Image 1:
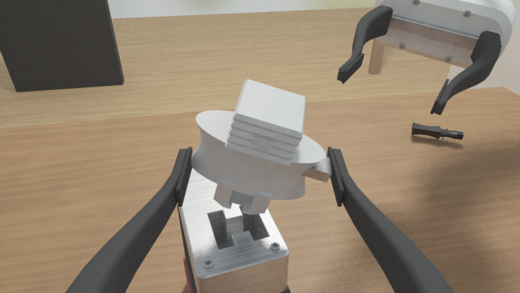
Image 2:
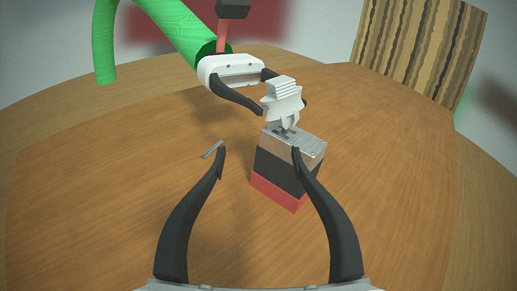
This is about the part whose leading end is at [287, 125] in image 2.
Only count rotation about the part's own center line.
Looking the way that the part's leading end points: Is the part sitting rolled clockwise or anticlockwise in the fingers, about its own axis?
Clockwise
